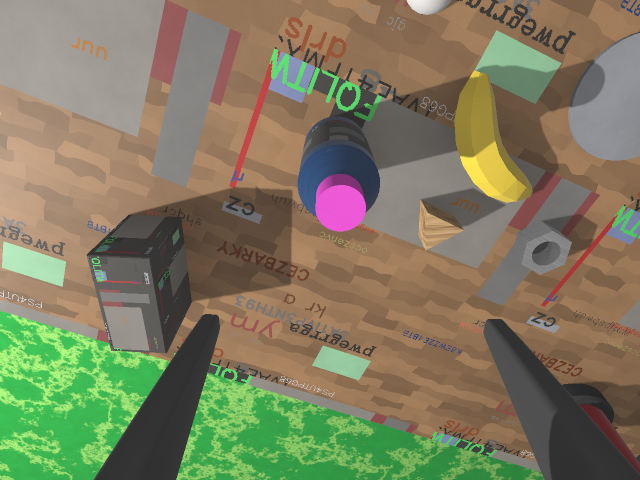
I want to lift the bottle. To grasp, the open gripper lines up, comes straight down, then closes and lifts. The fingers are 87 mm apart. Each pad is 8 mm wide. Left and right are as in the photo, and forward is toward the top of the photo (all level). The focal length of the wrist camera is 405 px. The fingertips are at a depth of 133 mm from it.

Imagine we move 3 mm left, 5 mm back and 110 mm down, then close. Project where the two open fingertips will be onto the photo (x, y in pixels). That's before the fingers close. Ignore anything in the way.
(258, 206) and (410, 208)

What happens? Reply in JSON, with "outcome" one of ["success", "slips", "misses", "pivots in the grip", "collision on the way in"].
{"outcome": "success"}
